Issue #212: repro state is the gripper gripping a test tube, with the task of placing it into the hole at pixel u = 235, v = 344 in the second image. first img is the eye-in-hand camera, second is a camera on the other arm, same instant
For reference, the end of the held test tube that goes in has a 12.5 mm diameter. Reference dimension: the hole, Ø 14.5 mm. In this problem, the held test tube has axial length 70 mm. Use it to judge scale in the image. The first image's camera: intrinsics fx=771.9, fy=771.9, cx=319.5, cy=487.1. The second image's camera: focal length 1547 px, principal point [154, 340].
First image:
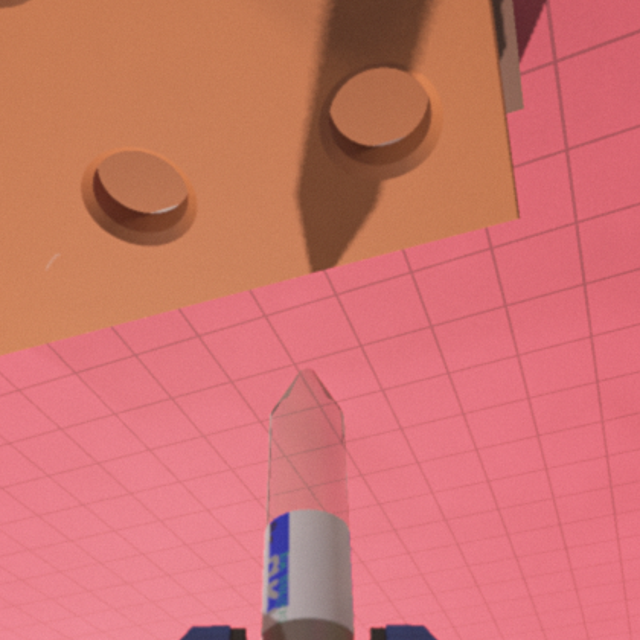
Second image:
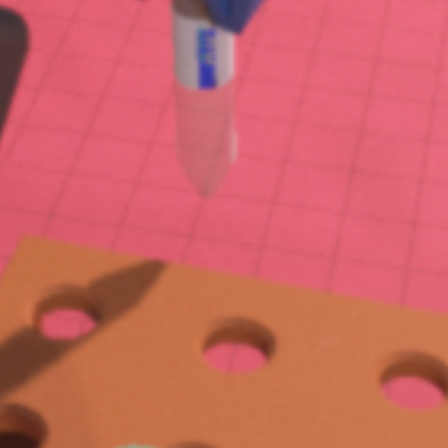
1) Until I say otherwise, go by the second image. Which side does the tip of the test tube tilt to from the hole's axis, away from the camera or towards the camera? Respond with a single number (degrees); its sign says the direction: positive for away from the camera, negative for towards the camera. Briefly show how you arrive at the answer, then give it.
If it were straight, the test tube would be seen about 52° from end-on
It's seen about 47° from end-on
Its rear end leans 52 - 47 = 5° towards the camera, so its tip points away from the camera
So: +5

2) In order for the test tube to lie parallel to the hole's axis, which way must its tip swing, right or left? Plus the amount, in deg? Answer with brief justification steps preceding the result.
Tip at [207, 194]
30 mm back along its center line: [204, 88]
If it were straight, that would be at [212, 82]
The difference has a component of 7.4 px left
At about 4.76 px/mm, that's 7.4 / 4.76 = 1.6 mm
Its rear end leans asin(1.6 / 30) = 3° that way, so its tip points right
So: left, 3°

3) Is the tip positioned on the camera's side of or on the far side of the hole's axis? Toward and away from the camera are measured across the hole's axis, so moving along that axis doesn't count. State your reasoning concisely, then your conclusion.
The second image: tip at [207, 194], hole at [235, 344]
The first image: tip at [306, 374], hole at [139, 199]
Let g be the gap along the axis, d the offset away from the second image's camera, and s the offset to the right in the second image
s ≈ -7.9 mm
In the second image it looks 33.0 mm out along the axis: 0.73 g + 0.69 d + 0.01 s = 33.0
In the first image it looks 33.1 mm across the axis (right is positive): 0.76 d - 0.65 s = 33.1
Solving: g = 10.5 mm, d = 36.8 mm
So: far side

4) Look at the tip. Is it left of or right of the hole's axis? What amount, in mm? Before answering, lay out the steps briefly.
Tip at [207, 194], hole at [235, 344]
Gap along the axis ≈ 10.8 mm
Pushed straight in, it lands at [205, 232]
Its miss has a component of 36.1 px left
Scale that way ≈ 4.55 px/mm
Offset = 36.1 / 4.55 = 7.9 mm
So: left, 7.9 mm

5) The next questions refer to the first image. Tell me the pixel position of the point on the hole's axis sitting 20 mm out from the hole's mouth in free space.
[122, 289]

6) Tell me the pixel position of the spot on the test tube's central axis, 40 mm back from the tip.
[307, 565]

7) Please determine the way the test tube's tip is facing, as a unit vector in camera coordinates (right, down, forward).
[-0.01, -0.77, 0.63]

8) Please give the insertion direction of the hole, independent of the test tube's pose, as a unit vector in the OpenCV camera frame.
[-0.01, -0.83, 0.56]

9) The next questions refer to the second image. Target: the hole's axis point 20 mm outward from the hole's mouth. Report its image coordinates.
[240, 272]

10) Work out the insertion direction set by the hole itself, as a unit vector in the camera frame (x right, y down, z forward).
[-0.01, 0.73, 0.69]

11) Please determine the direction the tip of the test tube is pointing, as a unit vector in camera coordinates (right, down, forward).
[0.05, 0.67, 0.74]

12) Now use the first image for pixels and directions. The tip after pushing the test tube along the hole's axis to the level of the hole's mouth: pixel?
[306, 330]
